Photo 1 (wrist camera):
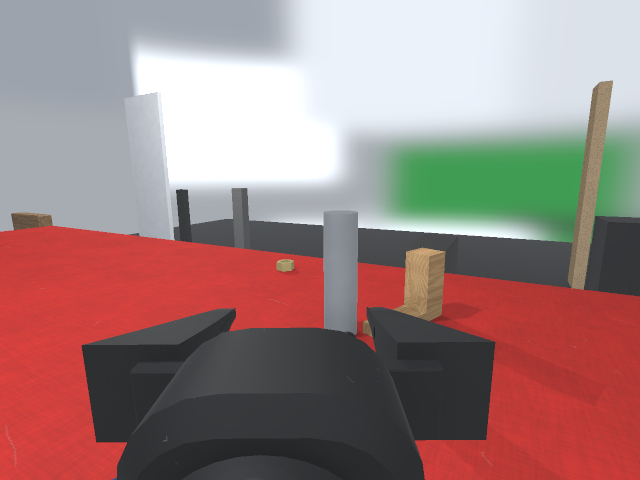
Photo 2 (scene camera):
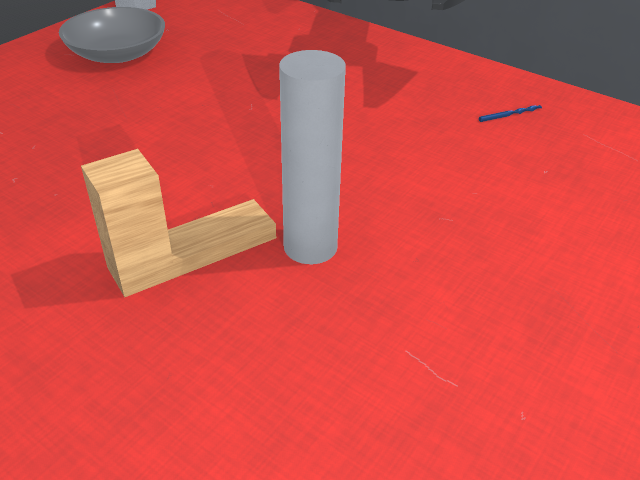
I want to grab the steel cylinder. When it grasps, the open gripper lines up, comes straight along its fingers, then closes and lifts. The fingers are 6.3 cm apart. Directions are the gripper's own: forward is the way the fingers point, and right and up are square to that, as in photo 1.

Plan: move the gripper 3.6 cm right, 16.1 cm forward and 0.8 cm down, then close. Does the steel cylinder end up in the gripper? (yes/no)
yes

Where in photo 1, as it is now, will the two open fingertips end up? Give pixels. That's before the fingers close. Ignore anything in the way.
(315, 253) and (381, 252)

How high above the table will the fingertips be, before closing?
8.0 cm
